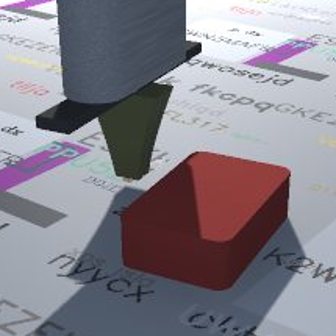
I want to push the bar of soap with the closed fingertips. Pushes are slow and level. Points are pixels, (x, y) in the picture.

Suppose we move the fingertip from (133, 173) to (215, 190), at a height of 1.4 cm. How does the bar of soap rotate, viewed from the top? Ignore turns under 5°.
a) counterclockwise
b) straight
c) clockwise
c
